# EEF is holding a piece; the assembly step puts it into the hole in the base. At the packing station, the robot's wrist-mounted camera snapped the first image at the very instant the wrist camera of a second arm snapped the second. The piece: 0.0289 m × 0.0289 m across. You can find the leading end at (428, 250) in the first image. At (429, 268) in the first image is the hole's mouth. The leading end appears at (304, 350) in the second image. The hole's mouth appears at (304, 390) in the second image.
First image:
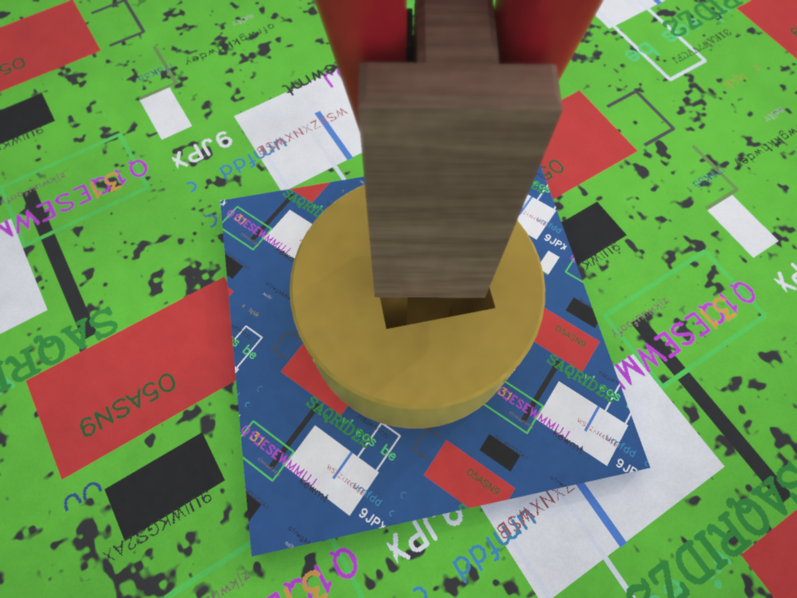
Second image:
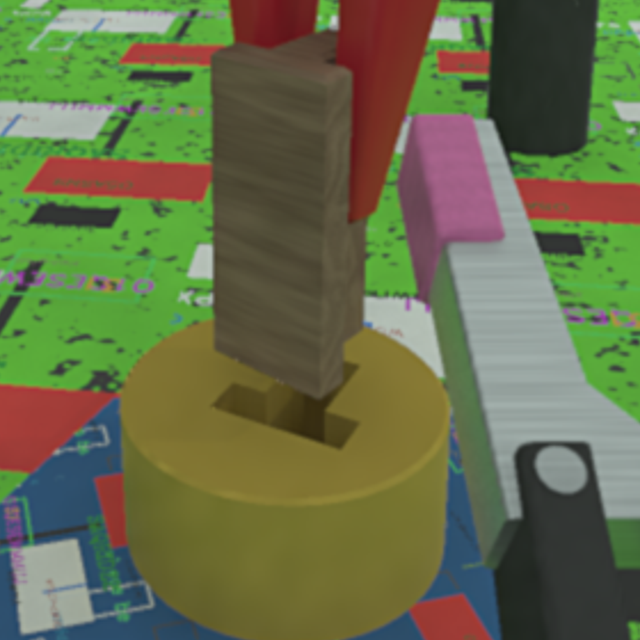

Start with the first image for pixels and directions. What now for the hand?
Turn the piece 12 degrees counterclockwise, as seen from its upper end. Then slide it straight in.
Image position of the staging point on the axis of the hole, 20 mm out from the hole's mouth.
(433, 235)
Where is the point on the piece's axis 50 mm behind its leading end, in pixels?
(444, 125)
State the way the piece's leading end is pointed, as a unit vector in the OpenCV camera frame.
[-0.01, 0.38, 0.92]
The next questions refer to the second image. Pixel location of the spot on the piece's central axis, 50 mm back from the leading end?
(308, 143)
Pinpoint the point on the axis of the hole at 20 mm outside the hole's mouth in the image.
(304, 312)
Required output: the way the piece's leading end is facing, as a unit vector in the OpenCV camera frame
[0.02, 0.95, 0.31]
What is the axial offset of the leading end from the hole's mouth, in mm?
10 mm
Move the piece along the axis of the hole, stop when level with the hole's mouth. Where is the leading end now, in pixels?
(304, 387)
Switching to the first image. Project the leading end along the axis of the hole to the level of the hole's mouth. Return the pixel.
(426, 265)
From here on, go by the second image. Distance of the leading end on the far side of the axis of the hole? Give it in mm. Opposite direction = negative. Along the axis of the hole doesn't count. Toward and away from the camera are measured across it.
1
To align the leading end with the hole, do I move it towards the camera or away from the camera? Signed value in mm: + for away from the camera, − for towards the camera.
-1
